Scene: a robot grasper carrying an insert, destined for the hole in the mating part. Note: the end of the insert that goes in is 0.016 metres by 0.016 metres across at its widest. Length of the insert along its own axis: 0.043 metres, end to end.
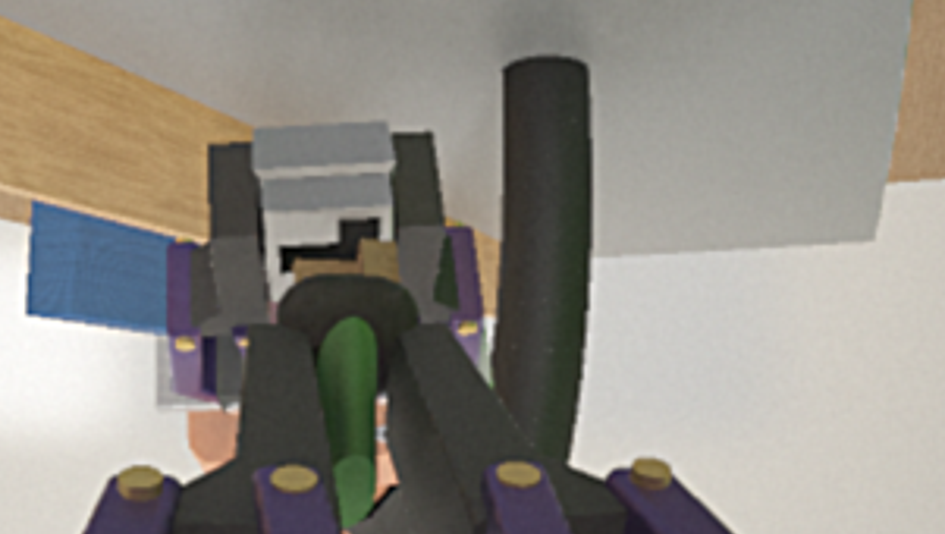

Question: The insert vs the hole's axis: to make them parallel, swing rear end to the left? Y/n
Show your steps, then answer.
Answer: Leading end at (341, 271)
30 mm back along its center line: (347, 419)
If it were straight, that would be at (356, 419)
The difference has a component of 8.7 px to the left
At about 6.91 px/mm, that's 8.7 / 6.91 = 1.3 mm
Its rear end leans asin(1.3 / 30) = 2° that way, so its leading end points to the right
=> No

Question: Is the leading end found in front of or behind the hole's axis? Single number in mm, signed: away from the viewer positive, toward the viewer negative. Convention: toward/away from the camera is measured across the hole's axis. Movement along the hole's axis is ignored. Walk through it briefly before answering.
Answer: Leading end at (341, 271), hole at (329, 257)
Gap along the axis ≈ 10.7 mm
Pushed straight in, it lands at (337, 228)
Its miss has a component of 28.3 px toward the viewer
Scale that way ≈ 4.09 px/mm
Offset = 28.3 / 4.09 = 6.9 mm
=> -6.9

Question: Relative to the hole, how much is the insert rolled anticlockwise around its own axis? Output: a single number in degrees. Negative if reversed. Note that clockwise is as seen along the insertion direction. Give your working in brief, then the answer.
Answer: Across its leading end, its midline runs from (296, 270) to (387, 273)
Matched to the hole, that would run from (296, 273) to (387, 270)
So it's rolled about 6° clockwise
=> -6
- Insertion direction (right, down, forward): [-0.01, -0.69, 0.72]
